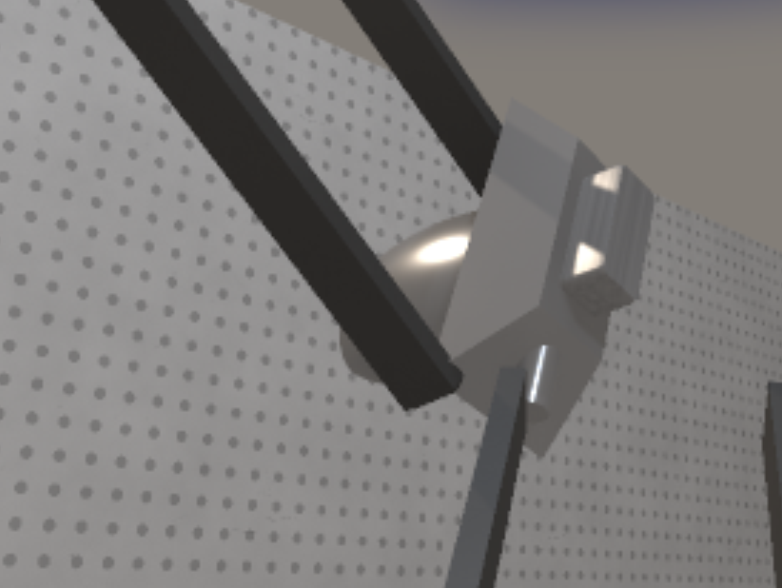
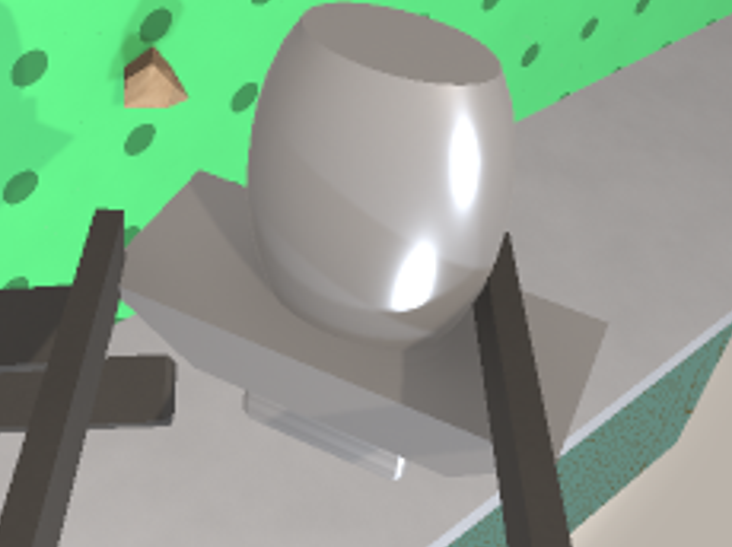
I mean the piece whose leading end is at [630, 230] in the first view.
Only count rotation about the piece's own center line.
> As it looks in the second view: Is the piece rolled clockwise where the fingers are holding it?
yes
